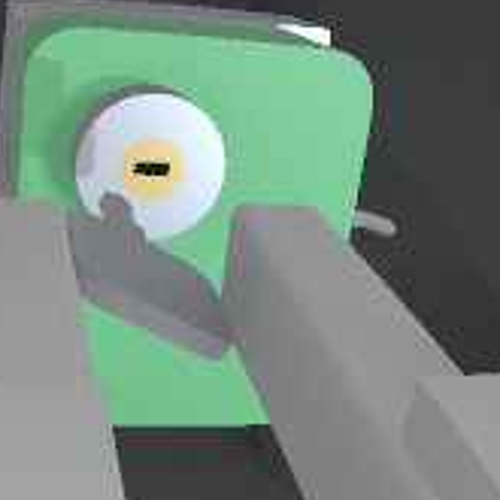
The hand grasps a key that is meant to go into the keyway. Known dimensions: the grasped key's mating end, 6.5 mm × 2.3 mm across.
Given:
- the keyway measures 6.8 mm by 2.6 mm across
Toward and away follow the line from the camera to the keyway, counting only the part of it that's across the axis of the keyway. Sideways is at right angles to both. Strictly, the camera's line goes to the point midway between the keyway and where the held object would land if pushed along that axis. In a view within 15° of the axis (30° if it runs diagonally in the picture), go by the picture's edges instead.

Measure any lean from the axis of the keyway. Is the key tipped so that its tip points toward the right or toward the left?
Its tip points toward the right.
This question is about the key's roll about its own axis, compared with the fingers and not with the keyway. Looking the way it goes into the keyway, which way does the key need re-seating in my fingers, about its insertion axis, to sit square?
Counterclockwise
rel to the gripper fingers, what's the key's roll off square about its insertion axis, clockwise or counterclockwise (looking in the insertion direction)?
clockwise
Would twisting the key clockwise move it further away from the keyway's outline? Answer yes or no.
Yes
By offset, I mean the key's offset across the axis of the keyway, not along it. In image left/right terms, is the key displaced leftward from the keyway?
Yes
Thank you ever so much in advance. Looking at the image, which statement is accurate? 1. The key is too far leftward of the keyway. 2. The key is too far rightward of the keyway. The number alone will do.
1
